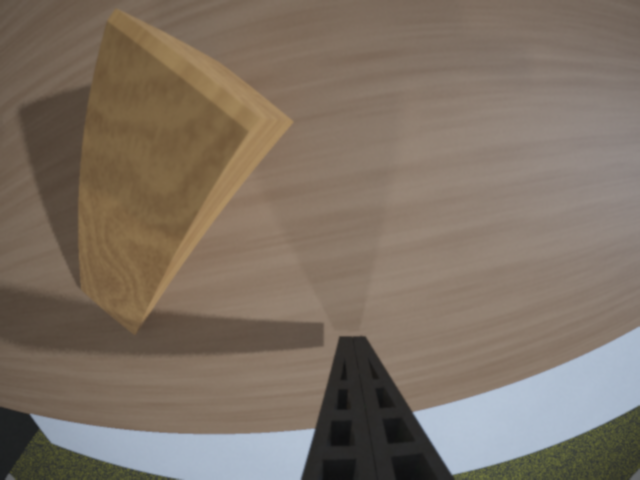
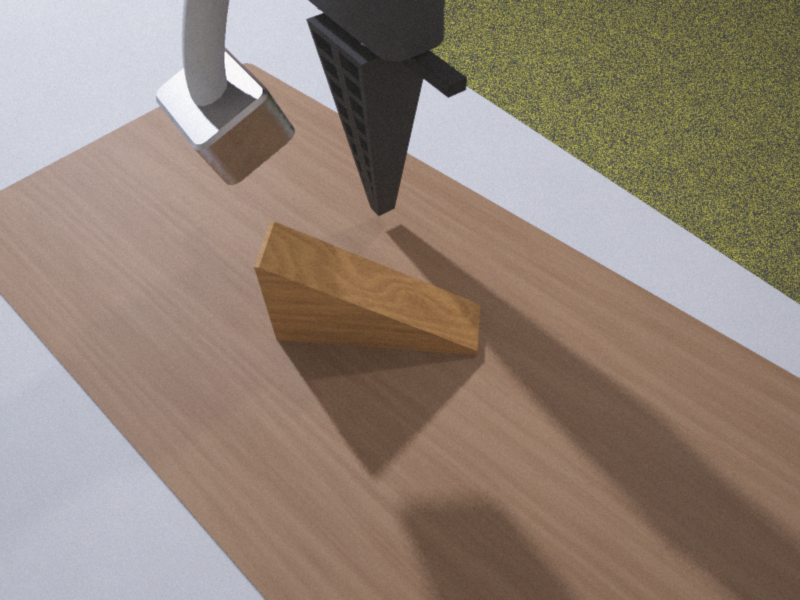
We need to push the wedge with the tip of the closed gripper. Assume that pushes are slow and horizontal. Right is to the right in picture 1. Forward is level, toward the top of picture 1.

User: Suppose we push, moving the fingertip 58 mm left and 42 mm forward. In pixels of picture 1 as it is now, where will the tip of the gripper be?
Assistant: (144, 217)

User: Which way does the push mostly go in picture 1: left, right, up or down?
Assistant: left

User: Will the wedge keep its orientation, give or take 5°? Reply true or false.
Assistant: false

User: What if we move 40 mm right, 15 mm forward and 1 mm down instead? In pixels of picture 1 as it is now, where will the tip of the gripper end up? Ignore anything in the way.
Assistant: (479, 300)

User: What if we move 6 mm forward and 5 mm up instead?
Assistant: (353, 344)
